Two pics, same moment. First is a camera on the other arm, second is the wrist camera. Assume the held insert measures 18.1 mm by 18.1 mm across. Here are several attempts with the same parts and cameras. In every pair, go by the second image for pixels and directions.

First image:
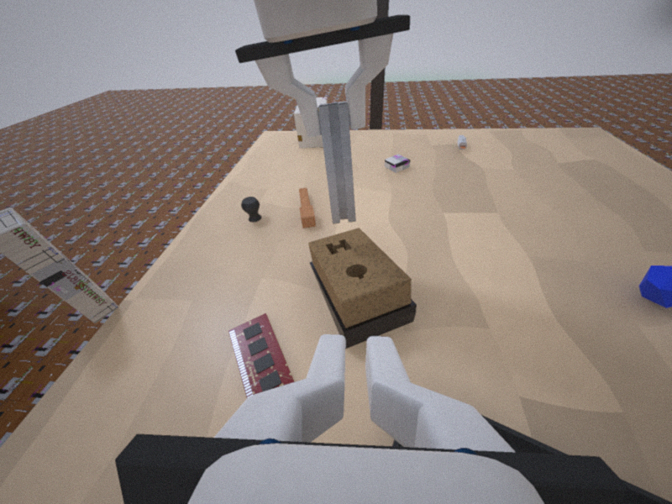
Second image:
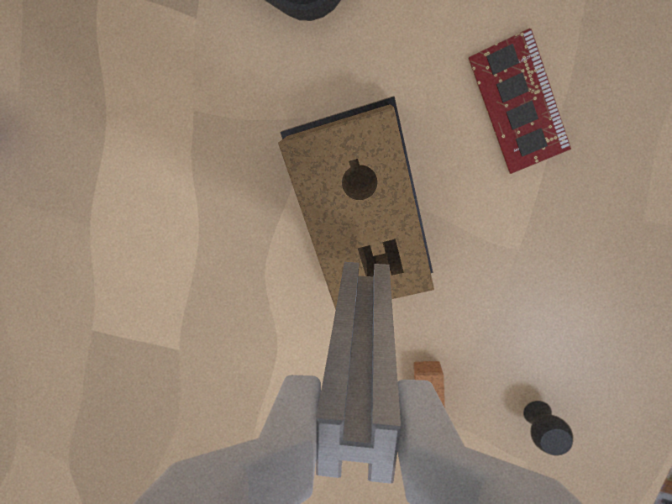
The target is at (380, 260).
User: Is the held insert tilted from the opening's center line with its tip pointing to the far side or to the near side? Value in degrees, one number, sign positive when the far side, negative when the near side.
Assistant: 0

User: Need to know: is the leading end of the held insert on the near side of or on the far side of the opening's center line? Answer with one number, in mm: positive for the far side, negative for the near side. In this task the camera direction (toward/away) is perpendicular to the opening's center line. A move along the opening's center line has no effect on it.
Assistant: -3.3

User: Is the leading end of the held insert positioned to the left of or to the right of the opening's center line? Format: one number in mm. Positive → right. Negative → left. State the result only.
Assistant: -7.4

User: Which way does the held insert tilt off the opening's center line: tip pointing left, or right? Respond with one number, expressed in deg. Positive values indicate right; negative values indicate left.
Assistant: 2

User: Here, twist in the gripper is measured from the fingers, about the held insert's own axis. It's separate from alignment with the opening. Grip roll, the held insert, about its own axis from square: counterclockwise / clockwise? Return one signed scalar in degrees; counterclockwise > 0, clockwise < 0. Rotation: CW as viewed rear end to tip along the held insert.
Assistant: 0
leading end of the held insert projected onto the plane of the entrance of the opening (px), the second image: (365, 255)

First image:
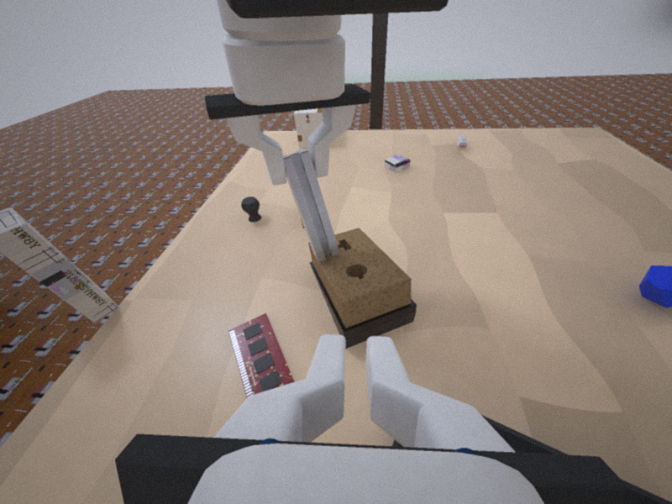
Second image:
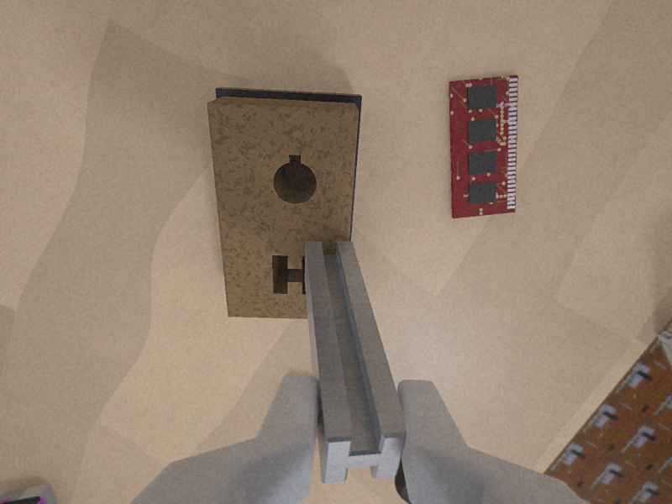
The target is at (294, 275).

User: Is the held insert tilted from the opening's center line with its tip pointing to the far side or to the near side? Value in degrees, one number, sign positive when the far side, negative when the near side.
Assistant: -5

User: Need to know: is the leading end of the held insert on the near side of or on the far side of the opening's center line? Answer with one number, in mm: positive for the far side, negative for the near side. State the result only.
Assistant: -9.5

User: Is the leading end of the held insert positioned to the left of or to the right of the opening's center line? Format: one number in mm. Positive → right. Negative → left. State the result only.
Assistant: 12.8

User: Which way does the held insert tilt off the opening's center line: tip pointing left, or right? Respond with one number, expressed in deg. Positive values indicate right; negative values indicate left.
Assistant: -6

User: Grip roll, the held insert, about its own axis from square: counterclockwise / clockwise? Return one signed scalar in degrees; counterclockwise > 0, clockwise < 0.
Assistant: -3
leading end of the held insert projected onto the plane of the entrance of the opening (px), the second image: (327, 257)

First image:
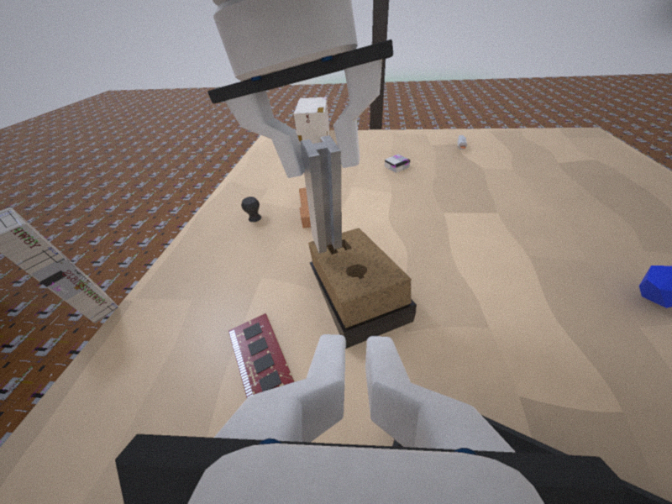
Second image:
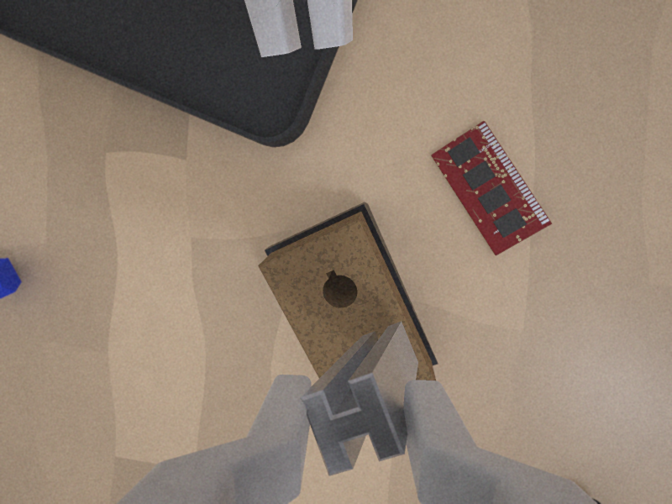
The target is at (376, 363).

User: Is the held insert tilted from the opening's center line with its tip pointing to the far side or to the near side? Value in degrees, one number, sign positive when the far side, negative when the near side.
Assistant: 17

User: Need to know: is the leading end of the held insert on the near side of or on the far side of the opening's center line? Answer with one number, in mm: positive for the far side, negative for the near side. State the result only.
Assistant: -15.6

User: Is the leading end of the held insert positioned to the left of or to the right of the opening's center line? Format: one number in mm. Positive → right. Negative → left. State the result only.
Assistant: 6.3

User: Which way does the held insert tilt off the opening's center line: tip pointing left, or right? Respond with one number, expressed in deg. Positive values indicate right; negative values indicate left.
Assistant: 8

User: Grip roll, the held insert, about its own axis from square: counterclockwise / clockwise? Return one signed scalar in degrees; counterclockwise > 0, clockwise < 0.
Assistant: 24
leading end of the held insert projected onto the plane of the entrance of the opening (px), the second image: (389, 333)

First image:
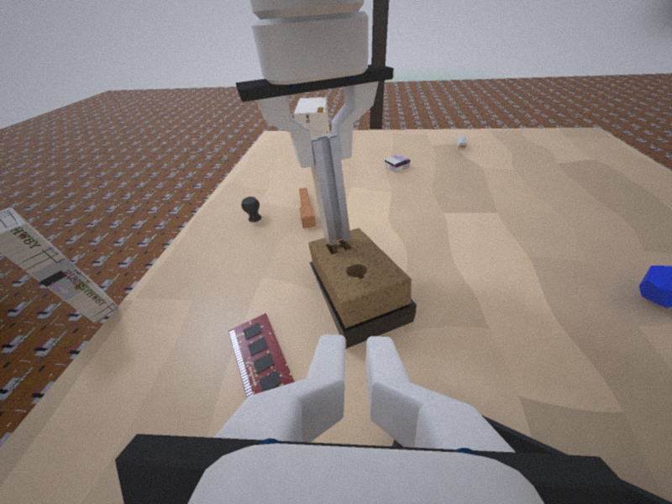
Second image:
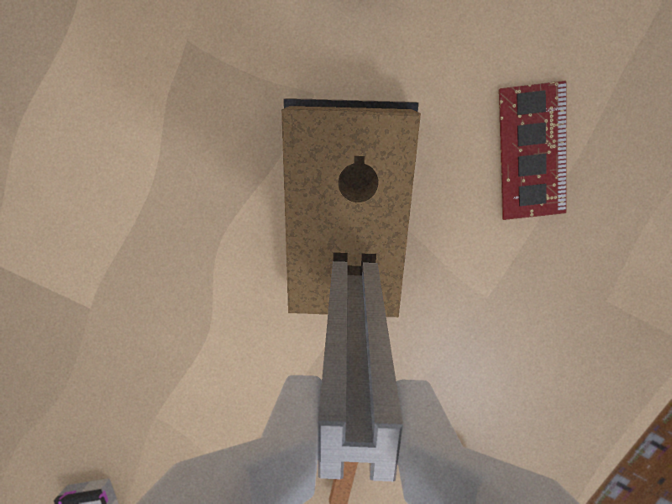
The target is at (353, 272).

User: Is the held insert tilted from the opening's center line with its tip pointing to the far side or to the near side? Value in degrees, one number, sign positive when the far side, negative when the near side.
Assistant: 0

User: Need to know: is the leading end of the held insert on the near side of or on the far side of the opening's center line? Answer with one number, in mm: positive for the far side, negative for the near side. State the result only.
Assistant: 0.0

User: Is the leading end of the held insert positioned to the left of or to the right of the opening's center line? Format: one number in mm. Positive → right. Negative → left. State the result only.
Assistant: 0.0

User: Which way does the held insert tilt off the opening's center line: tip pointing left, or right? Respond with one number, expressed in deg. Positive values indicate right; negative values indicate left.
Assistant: 0

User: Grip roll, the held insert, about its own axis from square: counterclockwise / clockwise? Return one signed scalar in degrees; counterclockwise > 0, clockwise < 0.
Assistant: 0
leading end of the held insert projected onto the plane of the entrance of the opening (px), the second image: (353, 272)
